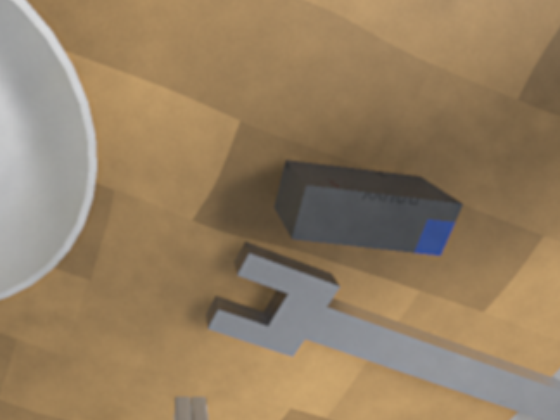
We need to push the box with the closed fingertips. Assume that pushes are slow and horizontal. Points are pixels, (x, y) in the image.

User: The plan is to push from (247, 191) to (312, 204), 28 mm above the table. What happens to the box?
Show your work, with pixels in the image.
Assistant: In the image, it goes mostly right.
The center of mass is at (360, 205). Projected to the push's height, it's at (369, 215).
The push's line passes through the center of mass.
Pushing right, through the center of mass, slides it with almost no turn.
Answer: It slides along with almost no turn.
